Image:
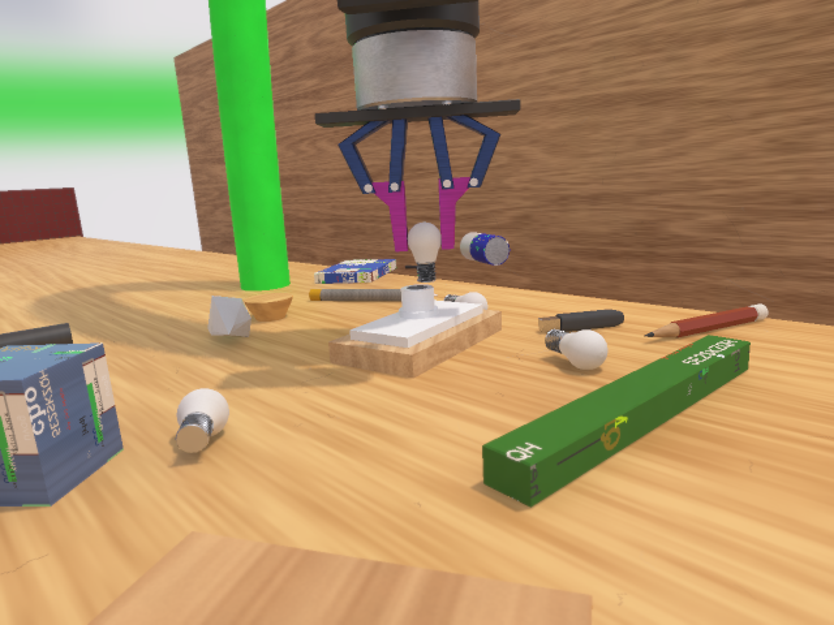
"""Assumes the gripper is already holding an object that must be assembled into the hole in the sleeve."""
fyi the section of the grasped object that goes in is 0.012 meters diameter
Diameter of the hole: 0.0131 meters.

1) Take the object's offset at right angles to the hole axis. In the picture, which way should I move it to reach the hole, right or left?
left
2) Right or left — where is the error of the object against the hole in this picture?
Right
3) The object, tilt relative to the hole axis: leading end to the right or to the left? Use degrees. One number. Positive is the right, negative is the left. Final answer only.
0
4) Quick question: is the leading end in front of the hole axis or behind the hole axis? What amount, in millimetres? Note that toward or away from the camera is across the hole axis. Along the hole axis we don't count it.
Can't tell exactly from this view: probably between 8.0 mm in front and 10.0 mm behind. I'd look again from closer, or from another side.
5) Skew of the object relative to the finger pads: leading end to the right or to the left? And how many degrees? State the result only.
0°
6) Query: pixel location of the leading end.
(426, 280)
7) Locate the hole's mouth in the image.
(417, 287)
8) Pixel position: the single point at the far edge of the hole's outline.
(417, 285)
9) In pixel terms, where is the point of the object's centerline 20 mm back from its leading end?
(424, 247)
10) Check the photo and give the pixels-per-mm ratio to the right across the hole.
1.7
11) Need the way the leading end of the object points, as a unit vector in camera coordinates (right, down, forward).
[0.06, 0.97, 0.23]
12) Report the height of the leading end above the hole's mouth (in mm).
3.7 mm
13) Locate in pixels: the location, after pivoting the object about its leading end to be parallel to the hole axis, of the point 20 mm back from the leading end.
(424, 247)
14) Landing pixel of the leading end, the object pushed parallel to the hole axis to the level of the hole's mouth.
(427, 287)
